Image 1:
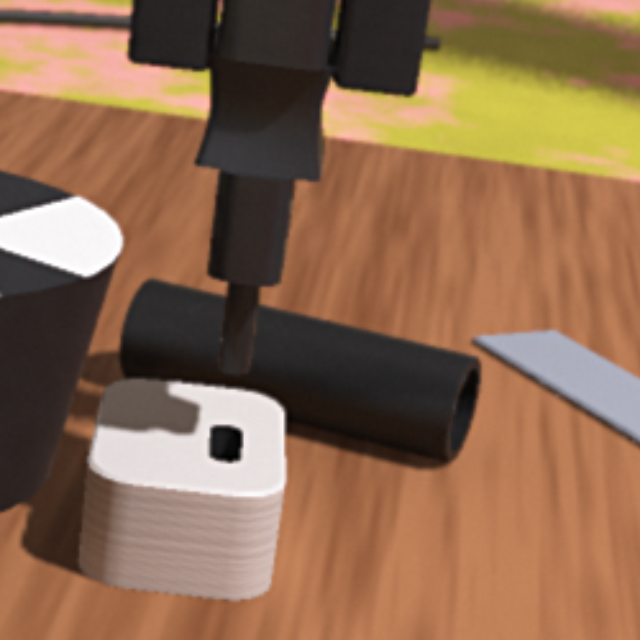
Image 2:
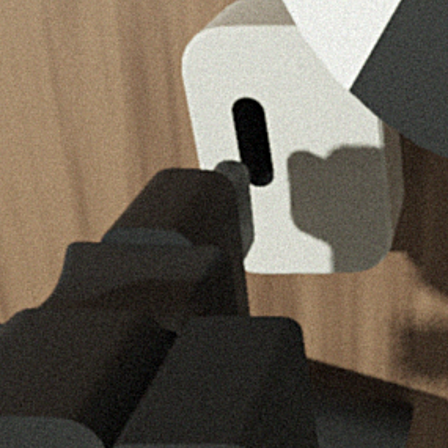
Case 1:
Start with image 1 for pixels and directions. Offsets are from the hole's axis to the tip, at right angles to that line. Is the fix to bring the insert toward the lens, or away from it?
Toward the lens, 3.7 mm.
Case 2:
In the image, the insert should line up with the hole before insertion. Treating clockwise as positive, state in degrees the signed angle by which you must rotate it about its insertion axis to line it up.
-3°
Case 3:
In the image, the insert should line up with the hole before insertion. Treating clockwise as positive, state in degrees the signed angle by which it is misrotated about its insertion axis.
+3°
